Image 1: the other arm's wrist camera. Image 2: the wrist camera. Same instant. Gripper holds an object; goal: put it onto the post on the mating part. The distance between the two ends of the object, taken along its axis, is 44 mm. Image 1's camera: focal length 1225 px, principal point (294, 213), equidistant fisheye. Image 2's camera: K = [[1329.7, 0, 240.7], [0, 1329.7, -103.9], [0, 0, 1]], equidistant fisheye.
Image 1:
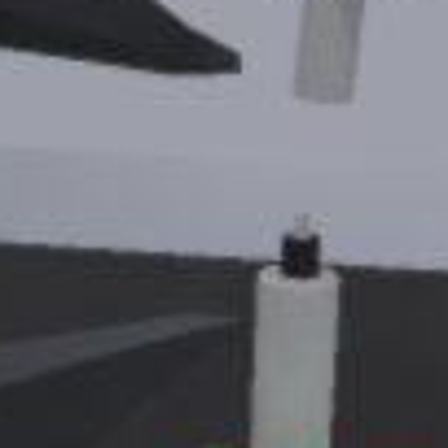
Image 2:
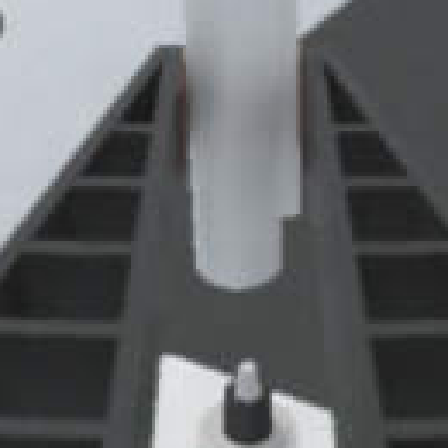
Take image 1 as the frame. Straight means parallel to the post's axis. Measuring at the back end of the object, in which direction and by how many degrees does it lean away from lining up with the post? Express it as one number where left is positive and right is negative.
-3°
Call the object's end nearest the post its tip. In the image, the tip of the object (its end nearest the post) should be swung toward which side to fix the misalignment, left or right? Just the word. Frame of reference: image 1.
right
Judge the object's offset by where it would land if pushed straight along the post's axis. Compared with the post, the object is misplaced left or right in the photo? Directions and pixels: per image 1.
Right
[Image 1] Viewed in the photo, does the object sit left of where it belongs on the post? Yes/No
No
